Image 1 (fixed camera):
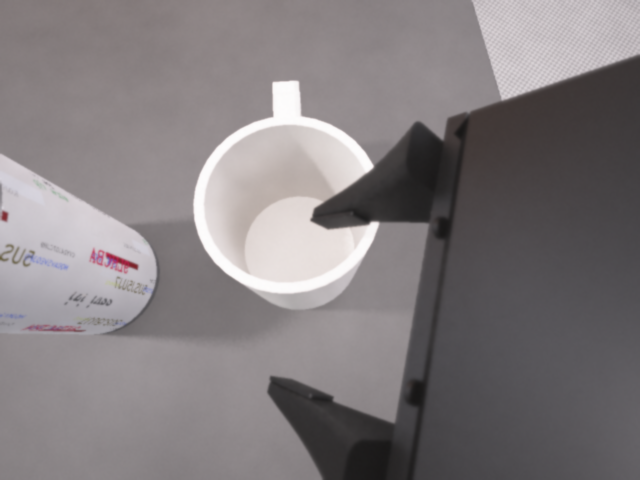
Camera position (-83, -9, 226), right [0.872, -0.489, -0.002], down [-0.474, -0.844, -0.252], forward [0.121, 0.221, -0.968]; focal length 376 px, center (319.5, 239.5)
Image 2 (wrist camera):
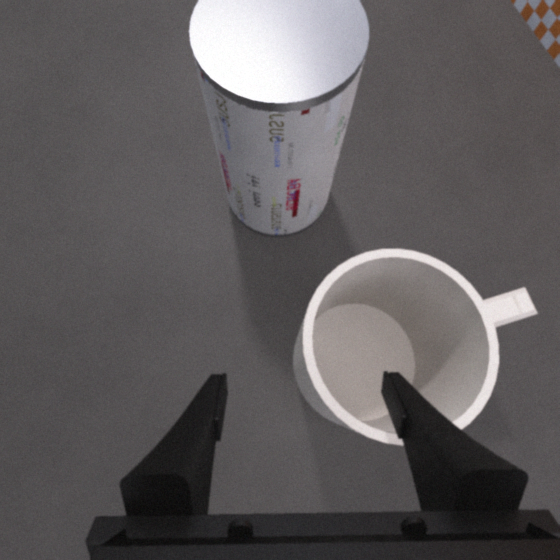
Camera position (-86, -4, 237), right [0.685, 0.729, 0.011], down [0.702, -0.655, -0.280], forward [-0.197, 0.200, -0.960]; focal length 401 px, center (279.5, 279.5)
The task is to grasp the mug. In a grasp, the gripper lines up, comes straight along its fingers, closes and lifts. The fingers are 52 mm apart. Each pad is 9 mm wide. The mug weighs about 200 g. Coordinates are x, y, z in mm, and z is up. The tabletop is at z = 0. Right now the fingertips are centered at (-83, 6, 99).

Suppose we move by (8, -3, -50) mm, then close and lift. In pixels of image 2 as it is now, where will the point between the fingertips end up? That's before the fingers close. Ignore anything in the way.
(304, 403)

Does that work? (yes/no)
no

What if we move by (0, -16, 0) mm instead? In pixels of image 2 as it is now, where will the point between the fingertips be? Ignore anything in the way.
(270, 416)

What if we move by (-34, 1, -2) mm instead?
(240, 308)

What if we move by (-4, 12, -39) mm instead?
(311, 358)

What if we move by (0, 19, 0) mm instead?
(343, 343)

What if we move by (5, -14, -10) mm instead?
(284, 422)

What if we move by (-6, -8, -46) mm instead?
(276, 388)

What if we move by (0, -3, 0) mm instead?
(297, 389)

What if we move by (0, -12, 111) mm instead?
(294, 452)
